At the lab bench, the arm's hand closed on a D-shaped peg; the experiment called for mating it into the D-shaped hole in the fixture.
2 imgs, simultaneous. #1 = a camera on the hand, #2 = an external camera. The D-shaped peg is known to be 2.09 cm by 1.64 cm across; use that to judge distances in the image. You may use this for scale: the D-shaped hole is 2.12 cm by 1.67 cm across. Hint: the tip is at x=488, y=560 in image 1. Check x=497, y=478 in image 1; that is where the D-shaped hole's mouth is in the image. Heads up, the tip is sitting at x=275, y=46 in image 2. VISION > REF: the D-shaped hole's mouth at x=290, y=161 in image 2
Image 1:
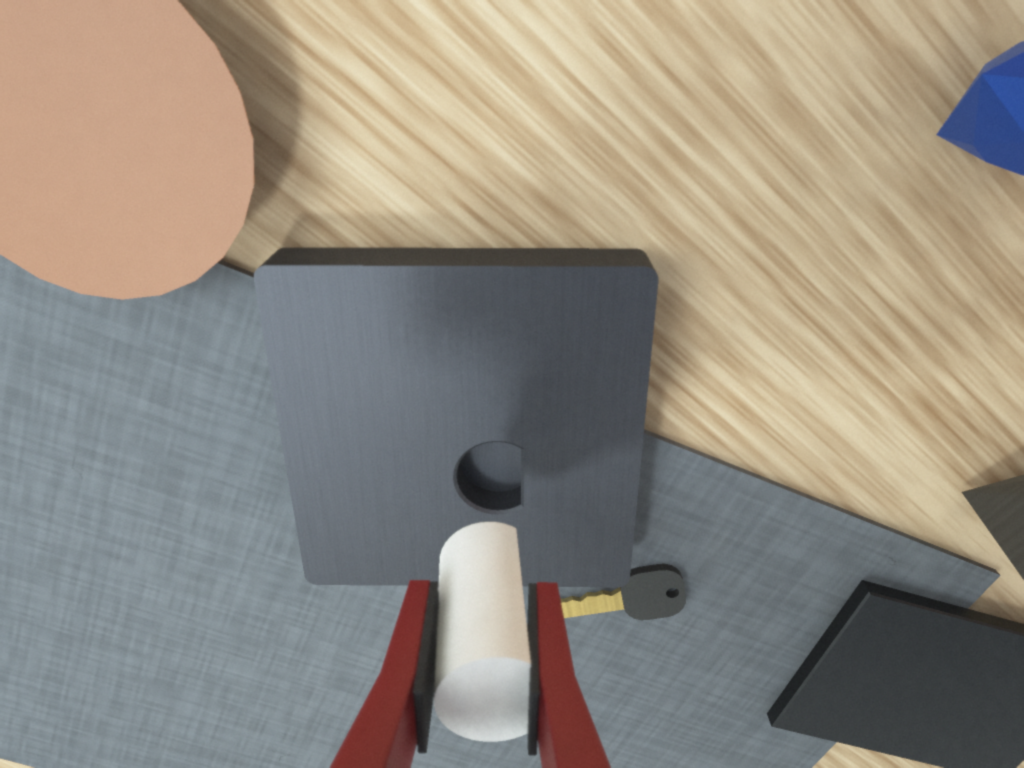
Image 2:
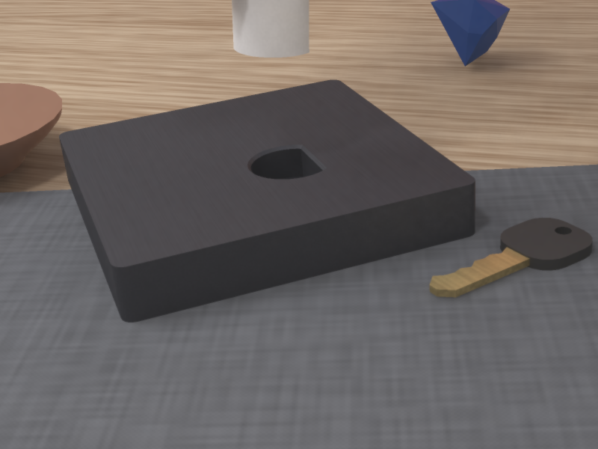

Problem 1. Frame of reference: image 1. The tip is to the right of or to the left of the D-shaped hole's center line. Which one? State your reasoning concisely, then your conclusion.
Tip at x=488, y=560, D-shaped hole at x=497, y=478
Gap along the axis ≈ 31.5 mm
Pushed straight in, it lands at x=493, y=478
Its miss has a component of 4.1 px left
Scale that way ≈ 3.89 px/mm
Offset = 4.1 / 3.89 = 1.1 mm
Answer: Left
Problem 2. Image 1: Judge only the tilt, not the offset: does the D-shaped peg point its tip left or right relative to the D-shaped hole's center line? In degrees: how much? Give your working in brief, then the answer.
Tip at x=488, y=560
30 mm back along its center line: x=493, y=672
If it were straight, that would be at x=481, y=673
The difference has a component of 12.3 px right
At about 5.56 px/mm, that's 12.3 / 5.56 = 2.2 mm
Its tail end leans asin(2.2 / 30) = 4° that way, so its tip points left
Answer: Left, 4°
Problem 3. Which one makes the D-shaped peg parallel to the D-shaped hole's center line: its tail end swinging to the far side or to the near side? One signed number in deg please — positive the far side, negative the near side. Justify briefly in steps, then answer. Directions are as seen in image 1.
If it were straight, the D-shaped peg would be seen about 41° from end-on
It's seen about 41° from end-on
Its tail end leans 41 - 41 = 0°
Answer: 0
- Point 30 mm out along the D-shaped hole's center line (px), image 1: x=493, y=556
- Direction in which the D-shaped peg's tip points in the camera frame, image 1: [-0.06, -0.45, 0.89]
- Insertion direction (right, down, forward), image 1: [0.01, -0.45, 0.89]
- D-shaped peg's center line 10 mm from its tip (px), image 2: x=274, y=6
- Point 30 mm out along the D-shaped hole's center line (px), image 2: x=280, y=51
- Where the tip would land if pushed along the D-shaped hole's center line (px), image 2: x=286, y=161
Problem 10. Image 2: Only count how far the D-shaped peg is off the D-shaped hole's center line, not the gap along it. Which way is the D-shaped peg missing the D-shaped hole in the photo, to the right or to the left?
It's missing it to the left.
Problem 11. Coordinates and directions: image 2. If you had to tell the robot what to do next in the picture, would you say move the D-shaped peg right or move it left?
I'd say move it right.
